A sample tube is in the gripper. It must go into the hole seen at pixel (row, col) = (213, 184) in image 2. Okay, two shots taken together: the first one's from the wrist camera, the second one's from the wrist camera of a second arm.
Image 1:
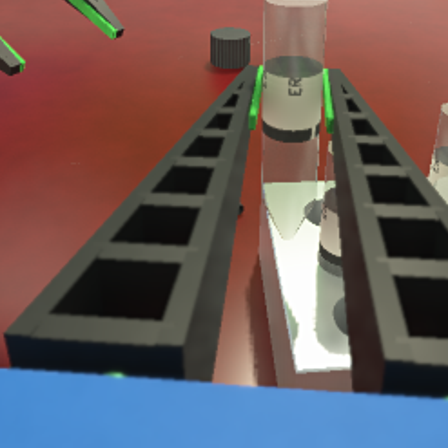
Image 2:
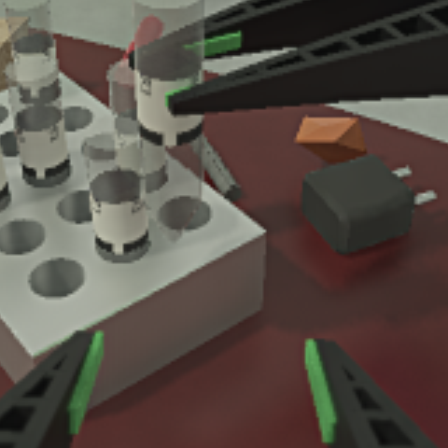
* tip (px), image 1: [287, 236]
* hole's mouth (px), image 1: [362, 317]
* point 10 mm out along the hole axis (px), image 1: [366, 294]
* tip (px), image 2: [172, 236]
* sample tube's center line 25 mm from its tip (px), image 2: [171, 176]
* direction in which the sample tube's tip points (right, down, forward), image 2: [0.03, 0.67, 0.75]
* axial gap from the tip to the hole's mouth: 1.66 cm
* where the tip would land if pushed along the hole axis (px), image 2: [174, 273]
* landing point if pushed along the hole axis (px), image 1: [284, 272]
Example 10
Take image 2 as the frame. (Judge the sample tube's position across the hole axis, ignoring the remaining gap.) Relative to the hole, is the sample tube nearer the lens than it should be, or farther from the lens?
Nearer
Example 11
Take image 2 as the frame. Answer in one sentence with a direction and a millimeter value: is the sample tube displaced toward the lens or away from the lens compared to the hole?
It is displaced 31.3 mm toward the lens.
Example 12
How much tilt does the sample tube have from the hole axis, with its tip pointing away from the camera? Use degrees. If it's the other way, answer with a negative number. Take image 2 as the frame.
+1
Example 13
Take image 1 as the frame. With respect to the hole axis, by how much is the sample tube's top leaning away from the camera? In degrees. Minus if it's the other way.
-1
